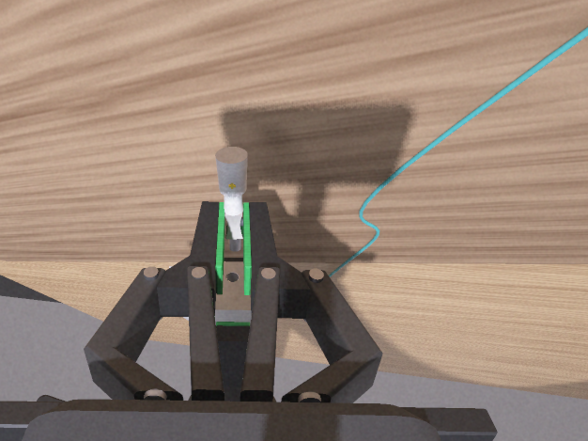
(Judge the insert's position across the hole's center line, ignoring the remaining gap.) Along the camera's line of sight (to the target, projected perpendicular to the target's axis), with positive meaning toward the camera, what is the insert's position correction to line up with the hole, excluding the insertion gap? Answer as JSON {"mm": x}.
{"mm": -1}
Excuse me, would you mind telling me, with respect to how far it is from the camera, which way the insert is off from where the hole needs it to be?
Too near the camera
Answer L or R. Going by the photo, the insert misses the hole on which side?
R
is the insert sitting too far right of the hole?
yes
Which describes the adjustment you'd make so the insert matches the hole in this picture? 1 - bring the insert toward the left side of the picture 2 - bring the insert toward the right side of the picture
1
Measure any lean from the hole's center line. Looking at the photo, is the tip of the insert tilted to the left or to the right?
To the right.
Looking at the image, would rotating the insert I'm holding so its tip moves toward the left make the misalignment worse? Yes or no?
No
